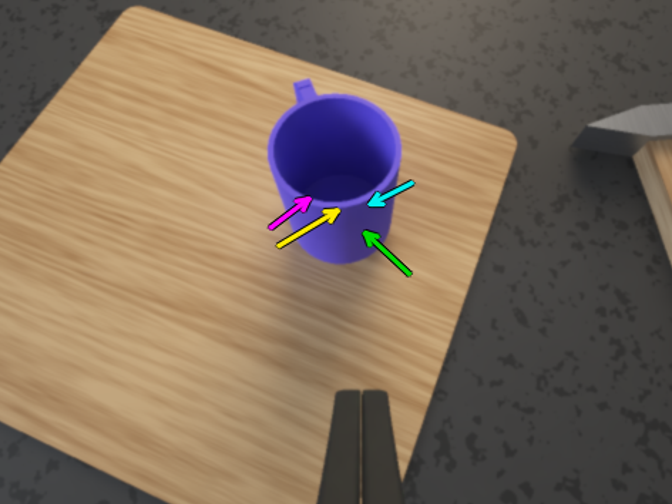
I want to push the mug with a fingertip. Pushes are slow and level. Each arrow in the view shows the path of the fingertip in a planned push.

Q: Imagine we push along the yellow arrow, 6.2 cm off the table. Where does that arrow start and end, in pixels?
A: From (278, 245) to (337, 210)

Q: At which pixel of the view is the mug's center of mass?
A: (336, 185)

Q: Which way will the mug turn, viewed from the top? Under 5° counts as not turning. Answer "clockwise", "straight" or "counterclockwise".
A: counterclockwise
